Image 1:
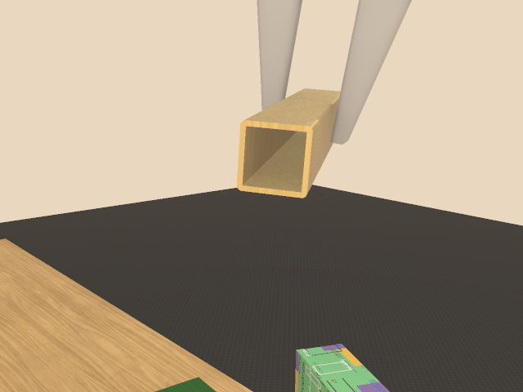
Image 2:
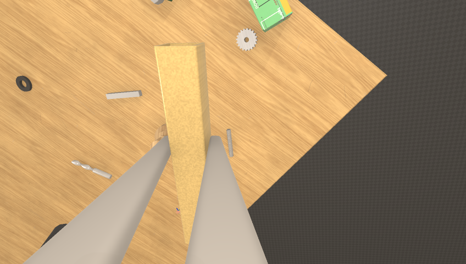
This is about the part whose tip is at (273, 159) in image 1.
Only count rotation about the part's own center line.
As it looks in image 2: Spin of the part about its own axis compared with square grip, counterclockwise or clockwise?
Clockwise
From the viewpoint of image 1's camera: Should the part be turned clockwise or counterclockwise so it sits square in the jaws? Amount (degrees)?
6° clockwise
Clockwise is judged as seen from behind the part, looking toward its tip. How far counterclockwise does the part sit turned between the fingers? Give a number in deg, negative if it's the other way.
-6
